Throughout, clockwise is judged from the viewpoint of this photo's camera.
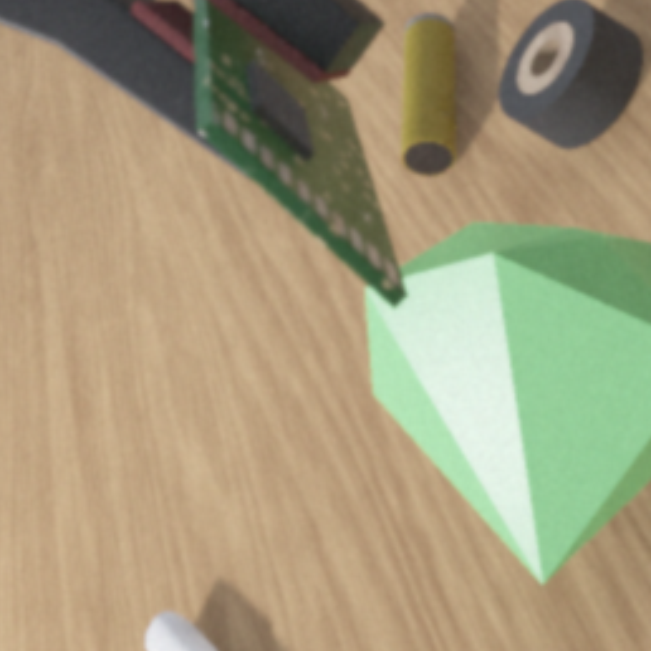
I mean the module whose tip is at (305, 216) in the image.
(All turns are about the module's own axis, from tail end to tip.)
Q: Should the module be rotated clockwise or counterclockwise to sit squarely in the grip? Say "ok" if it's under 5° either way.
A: counterclockwise
